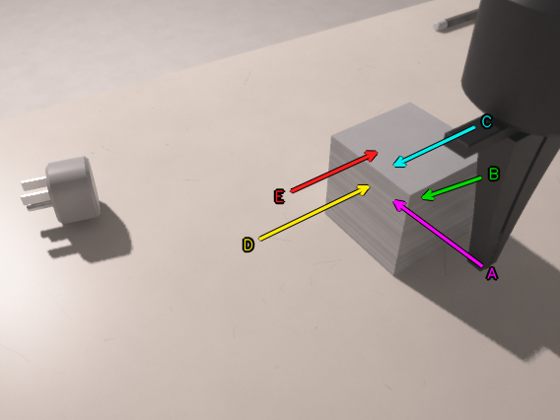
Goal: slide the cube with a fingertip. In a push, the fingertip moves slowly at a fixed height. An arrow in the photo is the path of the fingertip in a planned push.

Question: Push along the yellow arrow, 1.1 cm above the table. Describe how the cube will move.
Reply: It slides, and turns clockwise by about 40° (seen from above).
